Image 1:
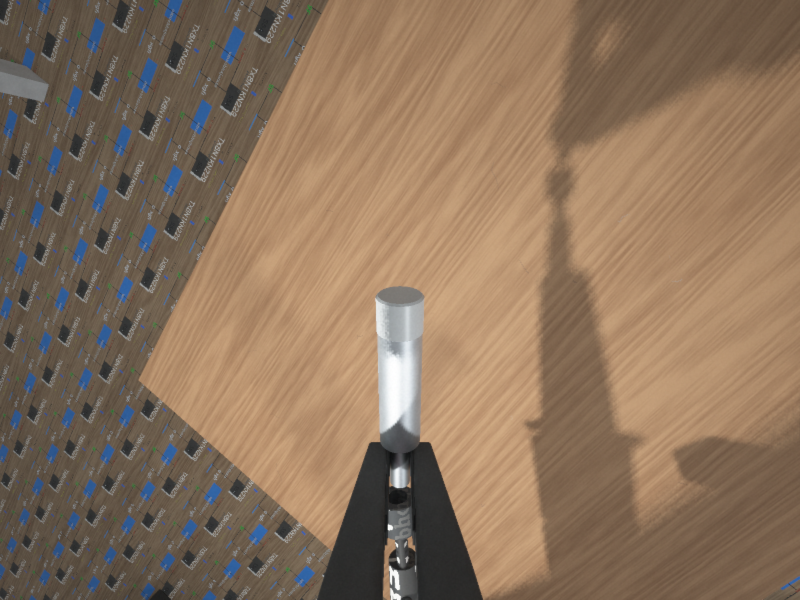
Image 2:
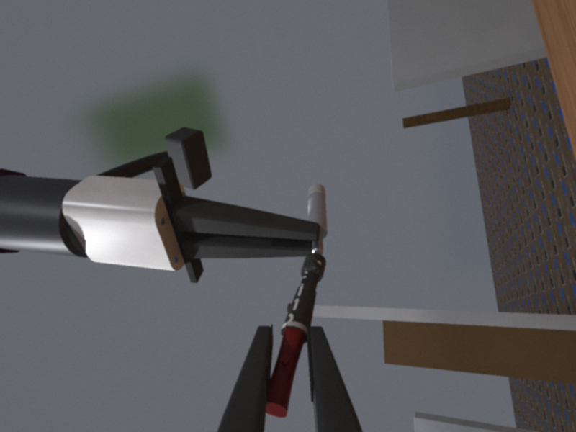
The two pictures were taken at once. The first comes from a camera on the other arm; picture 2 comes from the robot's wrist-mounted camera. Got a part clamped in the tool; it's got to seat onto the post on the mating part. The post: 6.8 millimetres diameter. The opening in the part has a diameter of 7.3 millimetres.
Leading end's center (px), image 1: x=397, y=496
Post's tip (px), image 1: x=400, y=481
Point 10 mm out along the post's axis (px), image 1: x=400, y=502
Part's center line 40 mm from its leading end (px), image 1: x=406, y=591
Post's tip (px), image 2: x=317, y=253
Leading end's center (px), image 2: x=315, y=260
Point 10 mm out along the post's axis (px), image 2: x=318, y=265
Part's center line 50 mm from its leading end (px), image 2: x=296, y=330
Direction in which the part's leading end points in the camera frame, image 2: [0.26, -0.53, 0.81]
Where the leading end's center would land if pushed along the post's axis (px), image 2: x=315, y=254
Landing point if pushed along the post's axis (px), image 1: x=397, y=485

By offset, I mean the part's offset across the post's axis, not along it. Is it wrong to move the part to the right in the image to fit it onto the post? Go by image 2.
No

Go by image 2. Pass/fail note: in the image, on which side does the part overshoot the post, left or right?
Left

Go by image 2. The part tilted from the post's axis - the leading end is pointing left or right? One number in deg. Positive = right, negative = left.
11

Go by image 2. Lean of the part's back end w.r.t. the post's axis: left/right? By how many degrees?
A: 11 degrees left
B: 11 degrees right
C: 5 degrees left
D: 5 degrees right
A

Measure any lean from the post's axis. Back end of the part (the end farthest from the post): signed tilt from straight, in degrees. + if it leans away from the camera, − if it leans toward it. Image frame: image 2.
-5°

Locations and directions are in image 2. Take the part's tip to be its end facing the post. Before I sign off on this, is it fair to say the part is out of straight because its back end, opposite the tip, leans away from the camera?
No

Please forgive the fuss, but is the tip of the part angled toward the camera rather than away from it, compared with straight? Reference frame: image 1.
No
